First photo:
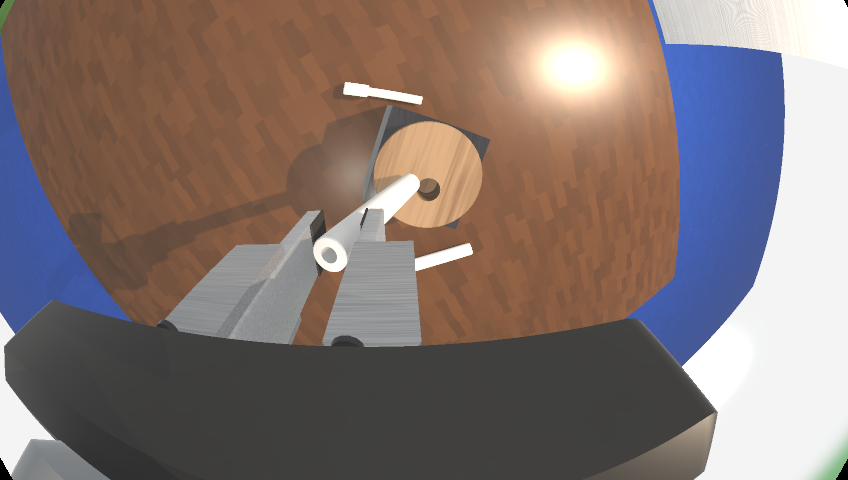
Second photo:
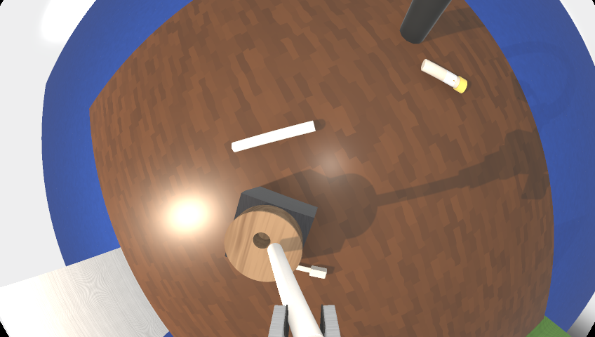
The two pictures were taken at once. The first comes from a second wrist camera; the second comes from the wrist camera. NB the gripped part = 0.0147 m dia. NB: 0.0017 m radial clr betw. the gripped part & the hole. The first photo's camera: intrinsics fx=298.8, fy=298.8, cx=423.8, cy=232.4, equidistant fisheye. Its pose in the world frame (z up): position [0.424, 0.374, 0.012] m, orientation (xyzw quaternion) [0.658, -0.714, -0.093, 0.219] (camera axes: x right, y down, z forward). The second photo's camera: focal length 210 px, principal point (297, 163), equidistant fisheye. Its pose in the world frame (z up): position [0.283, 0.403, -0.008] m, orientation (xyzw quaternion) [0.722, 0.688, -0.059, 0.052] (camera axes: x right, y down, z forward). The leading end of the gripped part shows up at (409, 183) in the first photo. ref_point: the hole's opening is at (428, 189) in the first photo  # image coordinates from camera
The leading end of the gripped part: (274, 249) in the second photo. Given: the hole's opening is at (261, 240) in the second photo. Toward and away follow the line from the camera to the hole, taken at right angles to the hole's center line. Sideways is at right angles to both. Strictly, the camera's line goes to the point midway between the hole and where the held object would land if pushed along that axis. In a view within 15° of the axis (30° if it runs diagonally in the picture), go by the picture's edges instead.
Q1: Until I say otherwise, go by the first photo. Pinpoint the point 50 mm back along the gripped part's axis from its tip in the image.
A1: (387, 202)

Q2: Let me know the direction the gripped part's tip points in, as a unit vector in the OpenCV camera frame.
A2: [0.21, -0.37, 0.90]

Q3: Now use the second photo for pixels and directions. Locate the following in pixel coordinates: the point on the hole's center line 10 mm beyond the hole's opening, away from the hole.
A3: (259, 244)

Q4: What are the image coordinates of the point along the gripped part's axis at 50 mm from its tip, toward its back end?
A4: (284, 276)

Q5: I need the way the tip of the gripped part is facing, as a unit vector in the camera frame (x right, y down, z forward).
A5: [-0.24, -0.04, 0.97]

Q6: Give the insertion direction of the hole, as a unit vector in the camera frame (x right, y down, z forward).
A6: [0.03, -0.04, 1.00]

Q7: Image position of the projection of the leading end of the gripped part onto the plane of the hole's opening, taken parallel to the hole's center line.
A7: (275, 247)

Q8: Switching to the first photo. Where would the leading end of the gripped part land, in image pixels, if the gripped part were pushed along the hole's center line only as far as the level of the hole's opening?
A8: (409, 181)

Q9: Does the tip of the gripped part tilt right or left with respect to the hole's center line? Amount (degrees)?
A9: Right, 16°

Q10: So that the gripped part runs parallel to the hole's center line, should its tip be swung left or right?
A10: Left

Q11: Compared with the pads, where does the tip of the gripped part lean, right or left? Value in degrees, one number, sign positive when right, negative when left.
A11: 16

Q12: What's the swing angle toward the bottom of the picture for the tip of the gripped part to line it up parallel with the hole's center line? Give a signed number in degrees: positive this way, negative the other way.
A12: -1

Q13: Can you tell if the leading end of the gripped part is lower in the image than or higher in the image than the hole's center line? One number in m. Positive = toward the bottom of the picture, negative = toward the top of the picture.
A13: -0.0066
